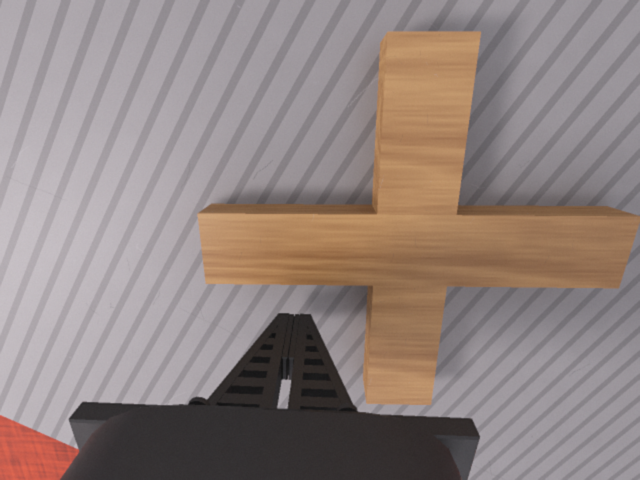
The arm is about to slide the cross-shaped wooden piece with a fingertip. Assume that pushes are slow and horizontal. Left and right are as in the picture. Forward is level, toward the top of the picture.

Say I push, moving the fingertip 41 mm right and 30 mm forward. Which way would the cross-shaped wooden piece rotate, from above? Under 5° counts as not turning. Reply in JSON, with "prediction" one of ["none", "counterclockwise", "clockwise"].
{"prediction": "none"}
